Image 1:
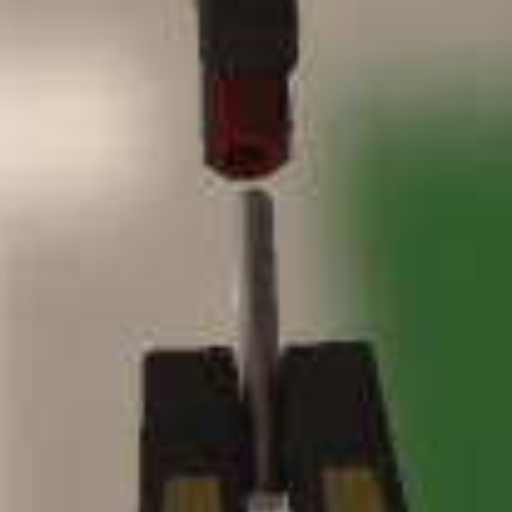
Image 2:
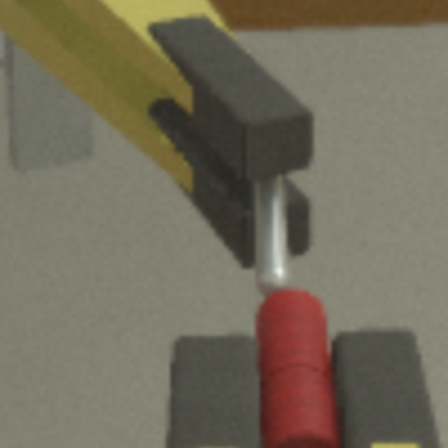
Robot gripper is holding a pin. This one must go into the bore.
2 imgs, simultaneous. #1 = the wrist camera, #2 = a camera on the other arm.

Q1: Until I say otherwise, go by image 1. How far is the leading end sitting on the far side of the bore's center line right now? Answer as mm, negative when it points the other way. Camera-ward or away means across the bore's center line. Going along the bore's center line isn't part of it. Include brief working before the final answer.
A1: Image 1: leading end at (253, 191), bore at (247, 159)
Image 2: leading end at (273, 292), bore at (290, 319)
Let g be the gap along the axis, d the offset away from image 1's camera, and s the offset to the right in image 1
s ≈ 0.4 mm
In image 1 it looks 3.5 mm out along the axis: 0.79 g + 0.62 d = 3.5
In image 2 it looks -1.8 mm across the axis (right is positive): 0.99 d - 0.14 s = -1.8
Solving: g = 5.8 mm, d = -1.8 mm
Final answer: -1.8

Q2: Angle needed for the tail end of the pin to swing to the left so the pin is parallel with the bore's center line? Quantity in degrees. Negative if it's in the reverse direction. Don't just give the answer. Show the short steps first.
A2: Leading end at (253, 191)
30 mm back along its center line: (262, 456)
If it were straight, that would be at (270, 455)
The difference has a component of 7.6 px to the left
At about 10.67 px/mm, that's 7.6 / 10.67 = 0.7 mm
Its tail end leans asin(0.7 / 30) = 1° that way, so its leading end points to the right
Final answer: -1
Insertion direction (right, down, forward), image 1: [-0.07, -0.65, 0.75]
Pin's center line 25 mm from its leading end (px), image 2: (268, 182)
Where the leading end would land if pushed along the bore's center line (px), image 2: (275, 322)
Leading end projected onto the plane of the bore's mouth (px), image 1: (250, 149)

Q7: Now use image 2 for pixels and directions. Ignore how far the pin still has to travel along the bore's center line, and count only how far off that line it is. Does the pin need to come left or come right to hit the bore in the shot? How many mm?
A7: Right, 1.8 mm

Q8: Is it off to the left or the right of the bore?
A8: left
